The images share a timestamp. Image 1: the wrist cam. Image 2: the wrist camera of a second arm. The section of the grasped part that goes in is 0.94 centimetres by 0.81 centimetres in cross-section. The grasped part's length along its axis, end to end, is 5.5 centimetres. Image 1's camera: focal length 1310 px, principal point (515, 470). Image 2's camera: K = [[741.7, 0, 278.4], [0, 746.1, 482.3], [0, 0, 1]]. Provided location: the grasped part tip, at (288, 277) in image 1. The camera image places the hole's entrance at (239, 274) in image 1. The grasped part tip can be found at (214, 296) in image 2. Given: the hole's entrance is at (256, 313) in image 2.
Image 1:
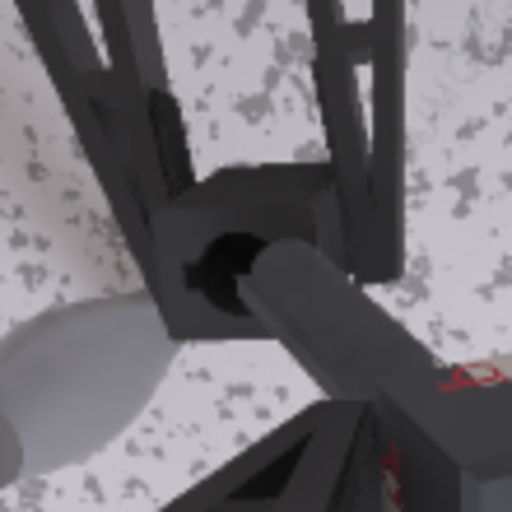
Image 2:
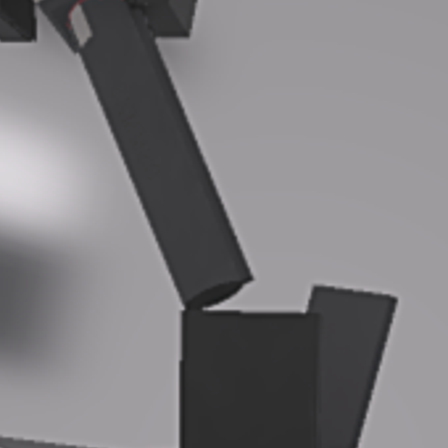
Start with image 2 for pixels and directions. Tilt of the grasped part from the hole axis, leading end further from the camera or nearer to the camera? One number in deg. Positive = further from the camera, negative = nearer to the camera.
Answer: -13

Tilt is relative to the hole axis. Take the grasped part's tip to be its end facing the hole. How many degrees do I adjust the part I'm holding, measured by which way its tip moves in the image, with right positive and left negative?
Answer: -23°

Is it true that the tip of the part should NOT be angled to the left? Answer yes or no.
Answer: no
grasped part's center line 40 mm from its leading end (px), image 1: (451, 437)
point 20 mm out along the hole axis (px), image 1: (200, 320)
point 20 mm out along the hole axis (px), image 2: (259, 140)
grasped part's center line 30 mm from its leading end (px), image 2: (122, 74)
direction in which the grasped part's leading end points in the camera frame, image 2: [0.38, 0.92, -0.02]
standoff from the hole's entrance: 2.0 mm
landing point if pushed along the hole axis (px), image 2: (214, 312)
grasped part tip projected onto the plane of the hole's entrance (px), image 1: (291, 273)
